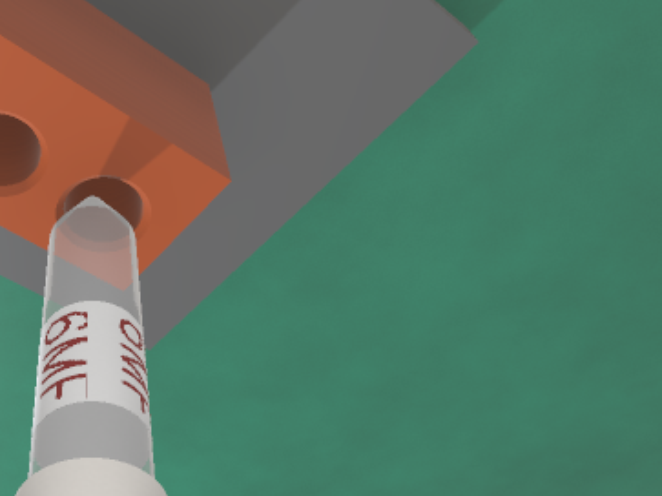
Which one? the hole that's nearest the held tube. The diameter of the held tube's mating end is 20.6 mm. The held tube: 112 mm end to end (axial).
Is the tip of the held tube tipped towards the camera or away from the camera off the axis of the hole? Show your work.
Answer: If it were straight, the held tube would be seen about 36° from end-on
It's seen about 30° from end-on
Its rear end leans 36 - 30 = 6° towards the camera, so its tip points away from the camera
=> Away
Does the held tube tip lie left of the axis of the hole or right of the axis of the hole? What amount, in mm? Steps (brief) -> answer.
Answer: Tip at (92, 205), hole at (103, 215)
Gap along the axis ≈ 1.9 mm
Pushed straight in, it lands at (92, 200)
Its miss has a component of 10.7 px left
Scale that way ≈ 3.85 px/mm
Offset = 10.7 / 3.85 = 2.8 mm
=> 2.8 mm left
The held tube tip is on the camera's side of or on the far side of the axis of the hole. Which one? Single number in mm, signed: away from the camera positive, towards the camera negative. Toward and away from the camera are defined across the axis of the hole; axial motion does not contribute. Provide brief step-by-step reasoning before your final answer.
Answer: Tip at (92, 205), hole at (103, 215)
Gap along the axis ≈ 1.9 mm
Pushed straight in, it lands at (92, 200)
Its miss has a component of 14.5 px towards the camera
Scale that way ≈ 3.12 px/mm
Offset = 14.5 / 3.12 = 4.6 mm
=> -4.6
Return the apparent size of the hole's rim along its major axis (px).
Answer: 81
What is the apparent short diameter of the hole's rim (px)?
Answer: 65
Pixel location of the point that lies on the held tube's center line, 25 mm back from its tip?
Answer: (92, 258)
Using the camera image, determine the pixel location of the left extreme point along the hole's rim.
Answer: (63, 215)
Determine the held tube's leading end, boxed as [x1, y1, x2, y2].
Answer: [82, 196, 102, 213]
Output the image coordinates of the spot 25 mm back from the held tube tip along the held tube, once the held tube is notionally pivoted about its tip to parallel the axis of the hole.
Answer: (92, 268)
